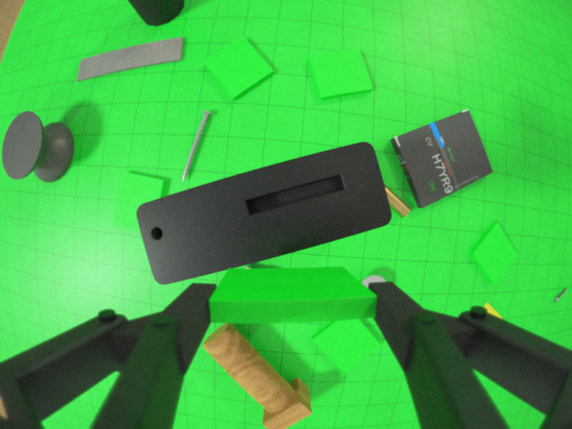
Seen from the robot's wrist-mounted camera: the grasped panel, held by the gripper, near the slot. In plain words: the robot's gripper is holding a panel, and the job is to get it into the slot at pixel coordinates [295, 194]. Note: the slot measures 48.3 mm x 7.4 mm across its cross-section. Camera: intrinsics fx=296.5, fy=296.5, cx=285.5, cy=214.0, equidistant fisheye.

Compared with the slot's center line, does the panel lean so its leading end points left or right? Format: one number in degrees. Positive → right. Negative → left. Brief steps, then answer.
Leading end at [286, 275]
30 mm back along its center line: [291, 298]
If it were straight, that would be at [287, 297]
The difference has a component of 4.2 px right
At about 3.15 px/mm, that's 4.2 / 3.15 = 1.3 mm
Its back end leans asin(1.3 / 30) = 2° that way, so its leading end points left
So: -2
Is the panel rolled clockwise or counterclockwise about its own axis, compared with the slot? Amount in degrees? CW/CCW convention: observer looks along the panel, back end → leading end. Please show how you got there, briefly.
Across its leading end, its midline runs from [229, 276] to [342, 274]
Matched to the slot, that would run from [231, 290] to [340, 260]
So it's rolled about 15° clockwise
So: clockwise, 15°
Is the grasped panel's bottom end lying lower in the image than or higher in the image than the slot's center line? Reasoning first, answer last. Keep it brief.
Leading end at [286, 275], slot at [295, 194]
Gap along the axis ≈ 21.7 mm
Pushed straight in, it lands at [285, 265]
Its miss has a component of 71.6 px down in the image
Scale that way ≈ 2.07 px/mm
Offset = 71.6 / 2.07 = 34.6 mm
So: lower
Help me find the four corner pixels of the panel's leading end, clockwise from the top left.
[228, 268], [342, 266], [342, 282], [229, 284]
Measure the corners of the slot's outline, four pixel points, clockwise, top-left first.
[245, 200], [340, 174], [344, 189], [249, 215]
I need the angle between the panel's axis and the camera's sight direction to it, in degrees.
14°
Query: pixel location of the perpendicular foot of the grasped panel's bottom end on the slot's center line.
[297, 192]
